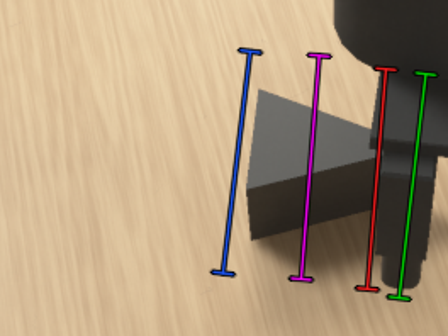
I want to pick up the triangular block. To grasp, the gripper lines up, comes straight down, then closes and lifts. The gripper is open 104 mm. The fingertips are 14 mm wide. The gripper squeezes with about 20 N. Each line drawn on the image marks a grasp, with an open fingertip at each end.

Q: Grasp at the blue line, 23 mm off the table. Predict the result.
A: A finger catches its edge, and pushes it aside.
